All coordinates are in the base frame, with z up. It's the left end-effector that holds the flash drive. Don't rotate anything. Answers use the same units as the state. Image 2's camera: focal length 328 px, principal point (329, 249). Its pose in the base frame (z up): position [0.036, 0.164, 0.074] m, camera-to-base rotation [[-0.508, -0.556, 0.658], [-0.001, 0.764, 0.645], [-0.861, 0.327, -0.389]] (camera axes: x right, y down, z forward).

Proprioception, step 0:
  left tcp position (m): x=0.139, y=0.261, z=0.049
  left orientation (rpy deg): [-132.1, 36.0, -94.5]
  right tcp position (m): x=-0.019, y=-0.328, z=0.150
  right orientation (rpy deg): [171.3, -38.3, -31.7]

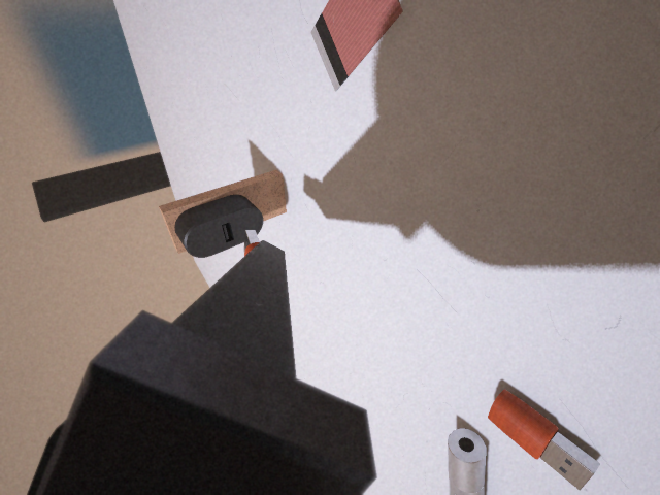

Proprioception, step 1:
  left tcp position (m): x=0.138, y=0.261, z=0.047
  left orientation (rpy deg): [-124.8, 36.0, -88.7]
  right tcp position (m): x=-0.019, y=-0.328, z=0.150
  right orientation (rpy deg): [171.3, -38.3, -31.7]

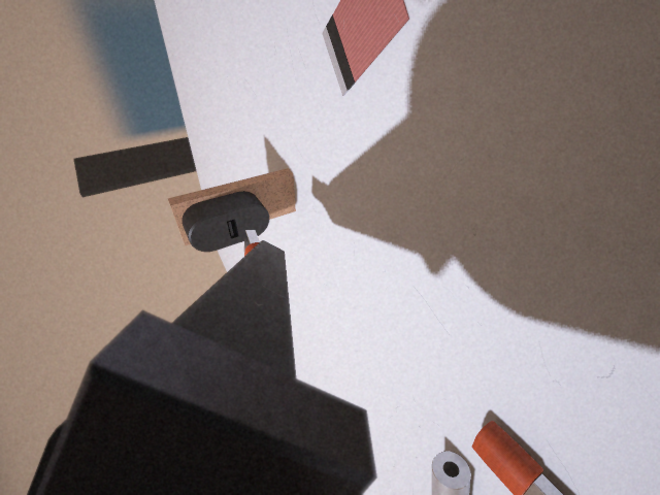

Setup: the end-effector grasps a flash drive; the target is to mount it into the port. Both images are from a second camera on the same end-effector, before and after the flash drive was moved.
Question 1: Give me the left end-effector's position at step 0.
x=0.139, y=0.261, z=0.049
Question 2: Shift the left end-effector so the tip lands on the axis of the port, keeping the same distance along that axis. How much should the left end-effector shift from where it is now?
x=0.000, y=0.014, z=0.000
